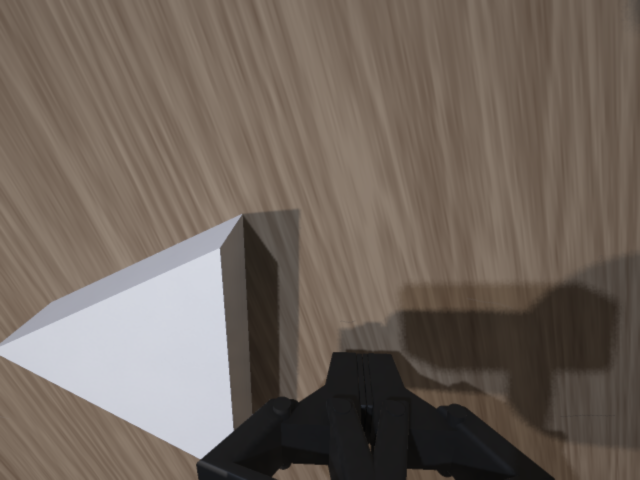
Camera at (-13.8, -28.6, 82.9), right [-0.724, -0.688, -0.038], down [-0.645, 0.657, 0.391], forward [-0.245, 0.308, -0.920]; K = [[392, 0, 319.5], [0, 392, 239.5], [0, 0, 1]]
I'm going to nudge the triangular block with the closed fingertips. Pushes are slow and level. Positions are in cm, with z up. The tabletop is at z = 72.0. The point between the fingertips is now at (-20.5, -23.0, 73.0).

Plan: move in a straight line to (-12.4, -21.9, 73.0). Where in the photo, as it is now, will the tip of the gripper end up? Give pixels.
(125, 227)

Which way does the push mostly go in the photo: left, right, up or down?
left

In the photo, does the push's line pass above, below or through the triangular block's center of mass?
Above it

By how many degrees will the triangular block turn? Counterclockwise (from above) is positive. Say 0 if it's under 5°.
45

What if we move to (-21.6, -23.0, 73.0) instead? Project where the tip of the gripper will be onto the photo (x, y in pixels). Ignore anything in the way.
(384, 389)

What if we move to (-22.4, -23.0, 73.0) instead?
(402, 404)
